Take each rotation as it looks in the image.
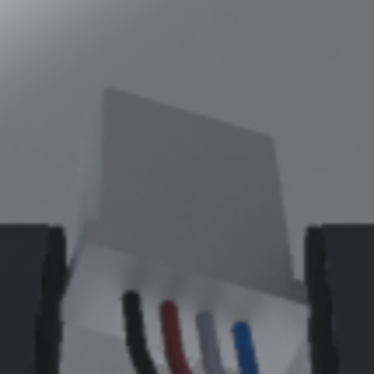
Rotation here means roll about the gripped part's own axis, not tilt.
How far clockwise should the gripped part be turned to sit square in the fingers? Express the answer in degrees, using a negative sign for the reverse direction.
-20.4

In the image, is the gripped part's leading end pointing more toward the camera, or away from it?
Away
